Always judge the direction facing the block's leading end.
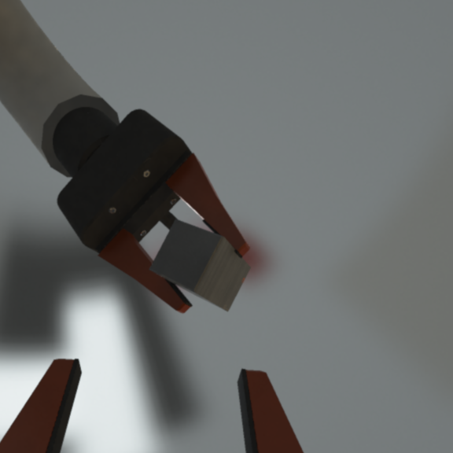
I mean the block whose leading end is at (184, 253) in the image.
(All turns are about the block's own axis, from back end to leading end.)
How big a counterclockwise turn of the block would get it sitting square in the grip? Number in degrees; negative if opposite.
-20

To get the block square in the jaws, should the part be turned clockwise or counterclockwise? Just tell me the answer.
Clockwise
